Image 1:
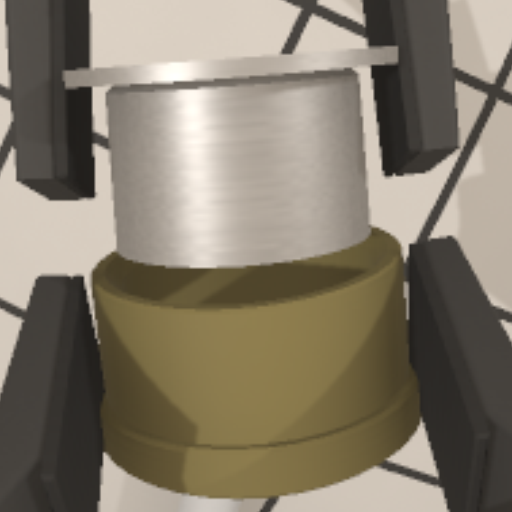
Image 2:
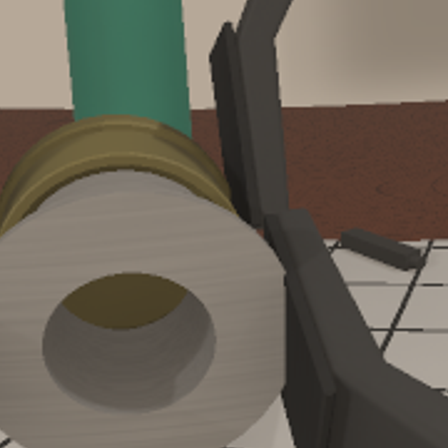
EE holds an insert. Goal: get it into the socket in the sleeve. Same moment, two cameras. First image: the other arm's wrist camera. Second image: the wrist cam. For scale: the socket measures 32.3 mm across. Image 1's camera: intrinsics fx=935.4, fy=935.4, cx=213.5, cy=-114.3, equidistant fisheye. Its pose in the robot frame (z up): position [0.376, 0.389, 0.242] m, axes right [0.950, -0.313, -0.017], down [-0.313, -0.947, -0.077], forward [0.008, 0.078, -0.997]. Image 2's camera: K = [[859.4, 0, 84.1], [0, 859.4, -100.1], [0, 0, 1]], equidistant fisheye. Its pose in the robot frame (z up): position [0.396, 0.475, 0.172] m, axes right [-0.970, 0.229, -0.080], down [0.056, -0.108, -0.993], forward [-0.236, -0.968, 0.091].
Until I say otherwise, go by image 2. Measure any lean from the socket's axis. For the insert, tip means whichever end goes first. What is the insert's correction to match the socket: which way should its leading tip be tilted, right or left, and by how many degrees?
Left, 2 degrees
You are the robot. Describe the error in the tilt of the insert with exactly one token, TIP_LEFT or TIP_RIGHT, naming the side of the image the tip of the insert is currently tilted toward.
TIP_RIGHT
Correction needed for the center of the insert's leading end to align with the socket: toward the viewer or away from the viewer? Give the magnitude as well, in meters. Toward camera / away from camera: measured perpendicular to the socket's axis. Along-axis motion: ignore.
away, 0.003 m
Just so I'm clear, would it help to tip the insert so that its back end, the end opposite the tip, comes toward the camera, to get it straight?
Yes
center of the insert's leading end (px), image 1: x=243, y=240
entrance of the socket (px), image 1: x=245, y=257
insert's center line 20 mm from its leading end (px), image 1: x=232, y=84
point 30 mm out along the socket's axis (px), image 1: x=223, y=28
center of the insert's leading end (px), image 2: x=122, y=268
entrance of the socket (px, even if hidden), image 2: x=122, y=277
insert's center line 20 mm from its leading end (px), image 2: x=128, y=336
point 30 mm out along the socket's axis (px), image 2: x=135, y=365
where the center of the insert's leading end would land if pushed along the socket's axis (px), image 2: x=121, y=261
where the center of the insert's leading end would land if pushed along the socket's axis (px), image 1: x=246, y=263
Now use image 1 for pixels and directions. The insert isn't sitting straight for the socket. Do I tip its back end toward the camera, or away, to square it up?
Toward
